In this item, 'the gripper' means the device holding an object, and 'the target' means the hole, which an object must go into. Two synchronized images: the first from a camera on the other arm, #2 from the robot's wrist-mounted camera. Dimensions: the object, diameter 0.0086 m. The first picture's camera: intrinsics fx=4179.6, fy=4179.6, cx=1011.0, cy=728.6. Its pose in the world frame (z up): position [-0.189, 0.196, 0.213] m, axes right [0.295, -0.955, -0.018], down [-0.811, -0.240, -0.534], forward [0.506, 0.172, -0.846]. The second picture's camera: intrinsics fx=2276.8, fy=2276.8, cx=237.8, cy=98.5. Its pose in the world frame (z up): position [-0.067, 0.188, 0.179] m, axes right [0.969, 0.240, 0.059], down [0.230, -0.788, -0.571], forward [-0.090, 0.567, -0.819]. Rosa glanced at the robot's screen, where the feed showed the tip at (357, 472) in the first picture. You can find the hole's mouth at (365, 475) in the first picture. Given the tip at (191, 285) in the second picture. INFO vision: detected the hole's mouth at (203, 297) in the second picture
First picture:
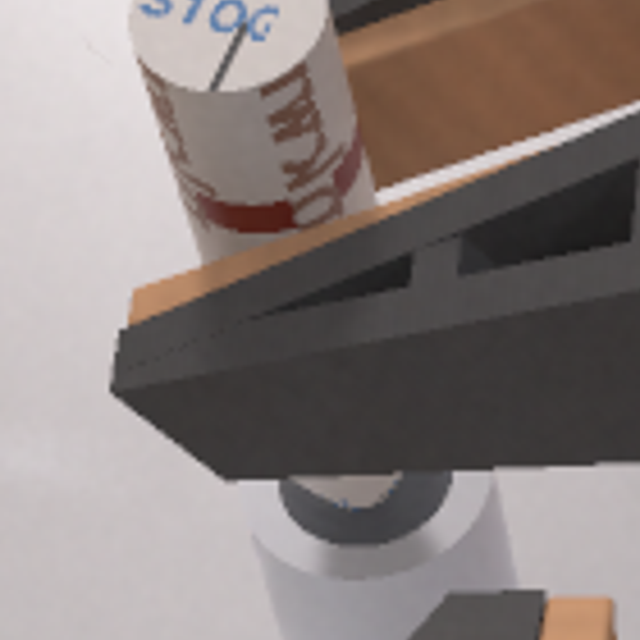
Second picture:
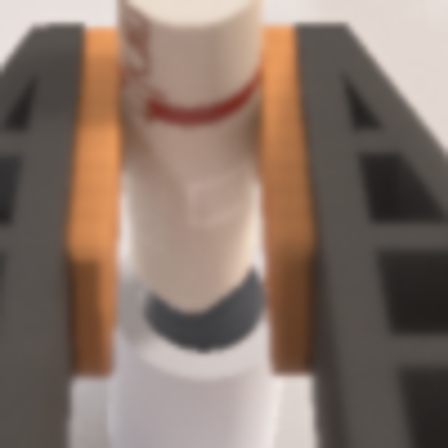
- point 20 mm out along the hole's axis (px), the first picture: (302, 226)
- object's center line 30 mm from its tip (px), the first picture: (252, 102)
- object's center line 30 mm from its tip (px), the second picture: (189, 29)
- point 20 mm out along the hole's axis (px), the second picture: (217, 138)
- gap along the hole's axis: 1.4 mm
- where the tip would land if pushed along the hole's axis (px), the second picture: (190, 295)
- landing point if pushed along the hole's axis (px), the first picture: (361, 489)

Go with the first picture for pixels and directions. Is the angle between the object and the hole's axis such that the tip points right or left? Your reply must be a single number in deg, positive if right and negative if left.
0.8

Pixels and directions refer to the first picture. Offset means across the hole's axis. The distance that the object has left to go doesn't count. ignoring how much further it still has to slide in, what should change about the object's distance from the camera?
make it farther

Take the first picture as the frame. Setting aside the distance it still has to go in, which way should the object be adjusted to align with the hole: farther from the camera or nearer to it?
Farther

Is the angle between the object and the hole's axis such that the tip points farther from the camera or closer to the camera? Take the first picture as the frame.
farther
